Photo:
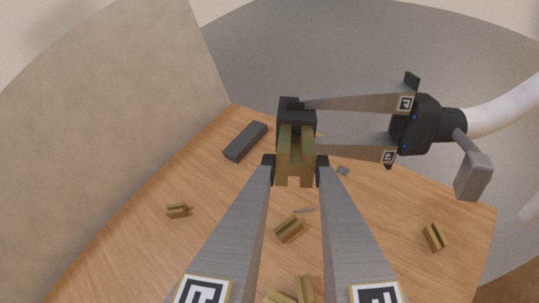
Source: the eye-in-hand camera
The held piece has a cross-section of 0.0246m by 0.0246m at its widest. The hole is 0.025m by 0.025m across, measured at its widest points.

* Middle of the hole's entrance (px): (295, 137)
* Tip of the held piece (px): (295, 138)
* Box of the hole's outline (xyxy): [279, 123, 312, 150]
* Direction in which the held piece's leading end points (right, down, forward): [0.10, -0.46, 0.88]
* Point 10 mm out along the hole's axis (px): (295, 144)
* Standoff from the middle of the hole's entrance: 2.2 mm
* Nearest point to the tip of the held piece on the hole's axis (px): (295, 138)
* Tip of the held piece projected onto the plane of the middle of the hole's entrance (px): (295, 137)
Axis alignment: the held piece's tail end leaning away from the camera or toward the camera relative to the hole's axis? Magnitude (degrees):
Toward, 9°
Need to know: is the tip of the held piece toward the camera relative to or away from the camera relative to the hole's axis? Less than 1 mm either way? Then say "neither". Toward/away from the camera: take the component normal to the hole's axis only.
neither
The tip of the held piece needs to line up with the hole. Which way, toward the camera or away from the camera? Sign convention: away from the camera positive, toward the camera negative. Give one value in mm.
+0.1
